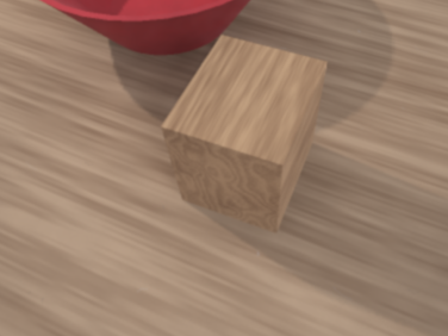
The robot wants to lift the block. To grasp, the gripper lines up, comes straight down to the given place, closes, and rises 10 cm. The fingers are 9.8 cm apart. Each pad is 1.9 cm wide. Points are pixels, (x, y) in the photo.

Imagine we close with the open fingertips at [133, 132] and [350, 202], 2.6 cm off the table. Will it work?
Yes.
